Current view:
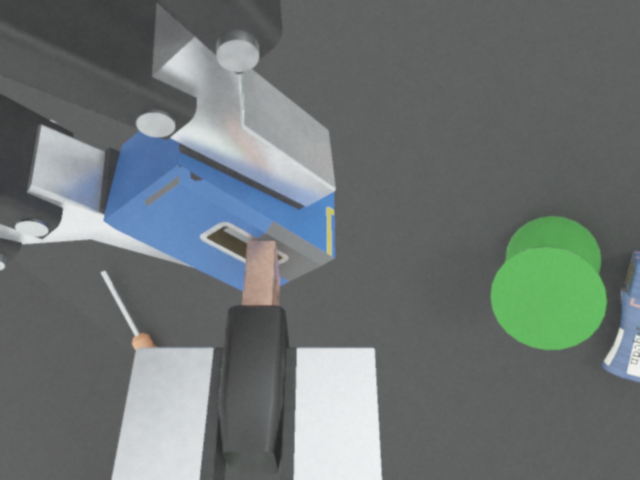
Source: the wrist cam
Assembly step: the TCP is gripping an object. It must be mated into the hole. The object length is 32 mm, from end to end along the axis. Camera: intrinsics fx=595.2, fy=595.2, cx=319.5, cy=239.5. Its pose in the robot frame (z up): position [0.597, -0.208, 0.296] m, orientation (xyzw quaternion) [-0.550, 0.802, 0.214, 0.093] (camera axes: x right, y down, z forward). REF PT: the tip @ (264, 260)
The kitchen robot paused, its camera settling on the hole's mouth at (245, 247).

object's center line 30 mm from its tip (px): (252, 446)
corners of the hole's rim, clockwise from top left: (204, 237), (225, 224), (284, 257), (263, 268)
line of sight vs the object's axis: 58°
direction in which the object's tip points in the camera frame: [0.00, -0.83, 0.56]
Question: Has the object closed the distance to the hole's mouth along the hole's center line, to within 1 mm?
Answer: yes
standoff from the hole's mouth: 0.3 mm
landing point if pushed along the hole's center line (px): (264, 258)
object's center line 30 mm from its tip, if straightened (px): (252, 446)
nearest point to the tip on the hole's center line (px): (245, 249)
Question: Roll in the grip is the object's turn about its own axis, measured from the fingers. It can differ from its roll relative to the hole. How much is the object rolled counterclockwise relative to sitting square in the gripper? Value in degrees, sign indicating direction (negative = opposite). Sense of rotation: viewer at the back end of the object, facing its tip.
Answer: 0
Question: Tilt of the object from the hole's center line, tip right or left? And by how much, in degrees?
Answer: 0°
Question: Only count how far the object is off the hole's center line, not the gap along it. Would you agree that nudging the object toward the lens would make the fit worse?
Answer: No
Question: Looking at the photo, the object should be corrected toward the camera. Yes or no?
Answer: Yes
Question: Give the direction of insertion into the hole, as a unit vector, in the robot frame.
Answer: [0.71, 0.00, -0.70]
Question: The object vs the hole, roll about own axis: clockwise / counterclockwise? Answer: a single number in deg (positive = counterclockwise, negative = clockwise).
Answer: -43
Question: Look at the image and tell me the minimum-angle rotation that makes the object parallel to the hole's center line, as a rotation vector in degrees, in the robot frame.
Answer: [0, 0, 0]
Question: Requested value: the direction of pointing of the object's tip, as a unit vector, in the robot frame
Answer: [0.71, 0.00, -0.70]
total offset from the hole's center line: 4.3 mm
